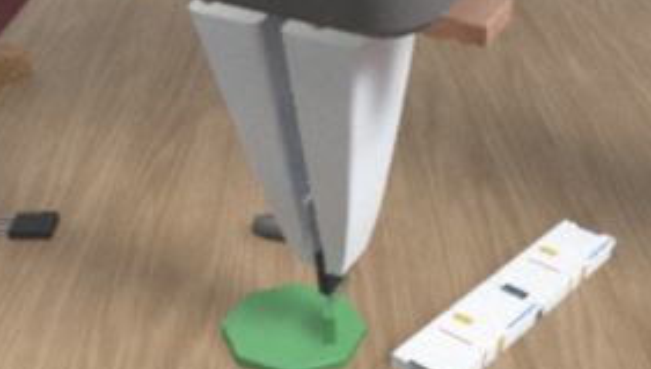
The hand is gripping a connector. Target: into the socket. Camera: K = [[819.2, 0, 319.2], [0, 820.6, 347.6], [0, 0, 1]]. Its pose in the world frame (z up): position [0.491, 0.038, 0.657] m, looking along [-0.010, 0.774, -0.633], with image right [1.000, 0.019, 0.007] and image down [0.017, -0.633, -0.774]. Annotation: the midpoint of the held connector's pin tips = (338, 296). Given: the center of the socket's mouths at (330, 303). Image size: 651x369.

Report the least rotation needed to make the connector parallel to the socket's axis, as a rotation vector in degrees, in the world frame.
[-10, 5, 0]

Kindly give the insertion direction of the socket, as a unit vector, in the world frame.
[0.00, 0.00, -1.00]

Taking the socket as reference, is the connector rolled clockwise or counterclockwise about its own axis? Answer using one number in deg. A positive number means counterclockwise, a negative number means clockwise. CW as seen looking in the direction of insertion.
-31

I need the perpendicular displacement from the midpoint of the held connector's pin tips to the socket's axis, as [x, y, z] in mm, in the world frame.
[-3.2, -0.8, 0.0]
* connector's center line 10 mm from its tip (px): (337, 278)
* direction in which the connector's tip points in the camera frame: [0.09, 0.64, 0.76]
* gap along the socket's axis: 2.6 mm
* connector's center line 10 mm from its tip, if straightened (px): (339, 274)
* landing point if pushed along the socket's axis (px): (338, 302)
